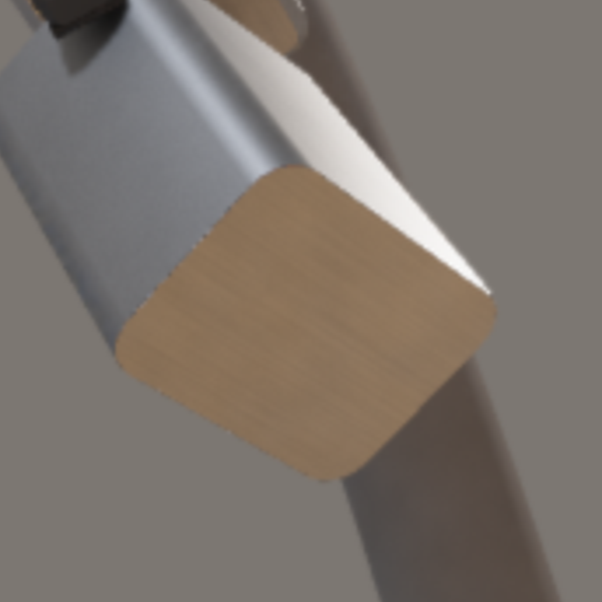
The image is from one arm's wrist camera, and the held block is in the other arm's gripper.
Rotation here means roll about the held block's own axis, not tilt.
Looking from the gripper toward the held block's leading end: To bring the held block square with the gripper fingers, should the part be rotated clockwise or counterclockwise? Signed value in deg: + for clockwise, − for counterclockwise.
-18
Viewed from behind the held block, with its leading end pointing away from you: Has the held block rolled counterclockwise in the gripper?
no
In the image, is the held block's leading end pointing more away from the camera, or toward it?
toward
